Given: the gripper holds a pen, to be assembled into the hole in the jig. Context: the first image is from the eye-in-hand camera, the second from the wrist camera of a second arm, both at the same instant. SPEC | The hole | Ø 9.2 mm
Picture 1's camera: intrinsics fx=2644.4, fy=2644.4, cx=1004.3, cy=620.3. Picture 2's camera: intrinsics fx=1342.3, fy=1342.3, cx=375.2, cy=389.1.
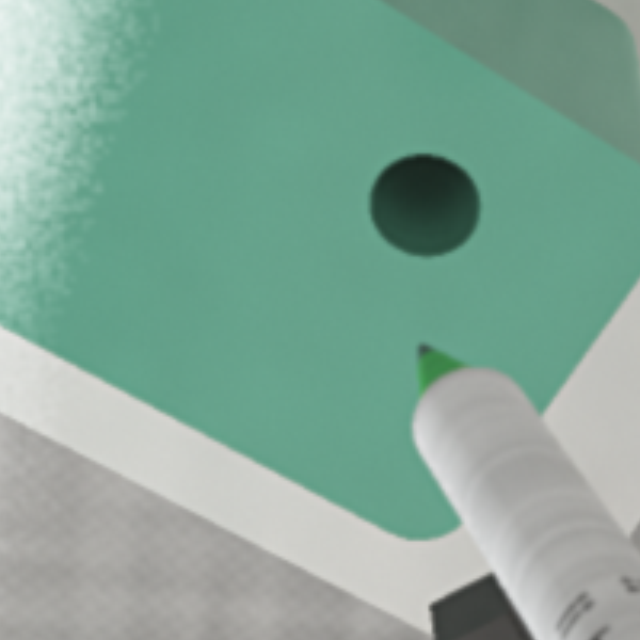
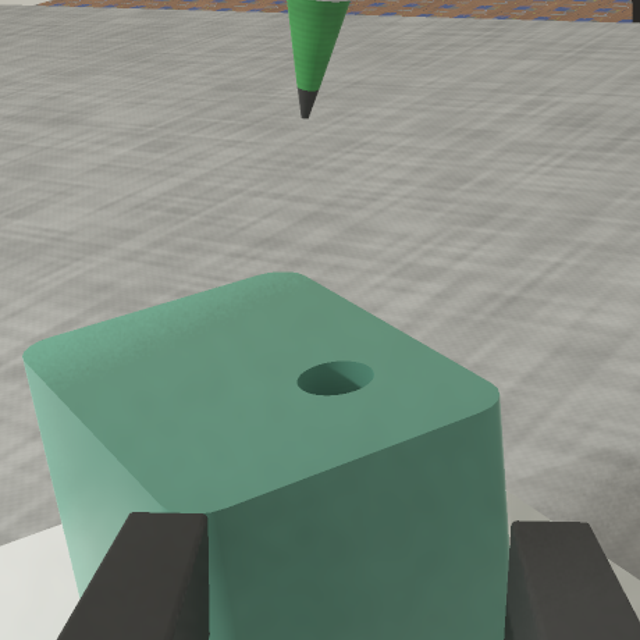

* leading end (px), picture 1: (422, 348)
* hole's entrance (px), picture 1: (425, 205)
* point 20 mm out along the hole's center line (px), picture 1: (426, 299)
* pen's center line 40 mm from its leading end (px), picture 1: (582, 587)
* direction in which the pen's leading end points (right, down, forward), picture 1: [-0.42, -0.45, 0.79]
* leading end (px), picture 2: (304, 117)
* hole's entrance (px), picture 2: (335, 377)
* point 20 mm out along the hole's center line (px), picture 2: (315, 217)
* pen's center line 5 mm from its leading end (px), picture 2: (309, 73)
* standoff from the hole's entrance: 31 mm
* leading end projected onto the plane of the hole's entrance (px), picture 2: (336, 374)
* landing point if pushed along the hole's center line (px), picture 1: (421, 197)
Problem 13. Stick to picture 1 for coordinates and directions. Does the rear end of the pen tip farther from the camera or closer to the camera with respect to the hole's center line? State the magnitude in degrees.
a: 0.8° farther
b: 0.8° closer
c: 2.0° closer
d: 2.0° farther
c
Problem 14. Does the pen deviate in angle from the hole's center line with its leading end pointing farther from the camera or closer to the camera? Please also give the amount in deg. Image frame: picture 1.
farther, 2.0°
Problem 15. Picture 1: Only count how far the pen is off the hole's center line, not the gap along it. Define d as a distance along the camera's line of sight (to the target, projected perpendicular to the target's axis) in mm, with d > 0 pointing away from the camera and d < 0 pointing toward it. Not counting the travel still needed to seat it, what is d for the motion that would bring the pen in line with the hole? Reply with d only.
1
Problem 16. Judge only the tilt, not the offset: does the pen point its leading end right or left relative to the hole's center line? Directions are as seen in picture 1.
left
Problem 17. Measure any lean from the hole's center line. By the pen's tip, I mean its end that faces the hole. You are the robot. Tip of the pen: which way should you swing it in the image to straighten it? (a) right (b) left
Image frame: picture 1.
a
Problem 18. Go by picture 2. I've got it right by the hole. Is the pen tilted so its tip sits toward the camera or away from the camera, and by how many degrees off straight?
Tip away from the camera, 5.7°
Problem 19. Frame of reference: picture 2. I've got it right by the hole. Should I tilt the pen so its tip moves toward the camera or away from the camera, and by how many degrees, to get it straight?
Tip toward the camera, 5.7°
